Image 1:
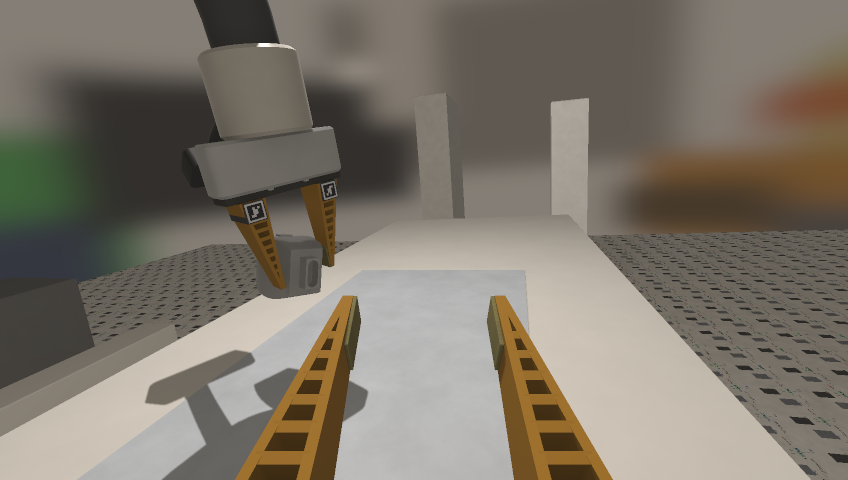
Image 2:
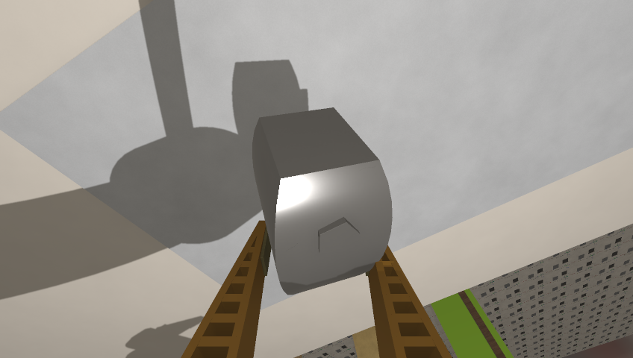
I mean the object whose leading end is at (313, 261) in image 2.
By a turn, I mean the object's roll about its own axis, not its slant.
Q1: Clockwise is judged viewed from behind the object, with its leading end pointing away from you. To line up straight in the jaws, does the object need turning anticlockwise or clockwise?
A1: Clockwise
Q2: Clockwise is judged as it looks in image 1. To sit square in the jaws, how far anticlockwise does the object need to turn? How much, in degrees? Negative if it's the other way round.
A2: 17.7
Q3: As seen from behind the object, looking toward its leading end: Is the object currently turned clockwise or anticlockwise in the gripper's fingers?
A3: Anticlockwise
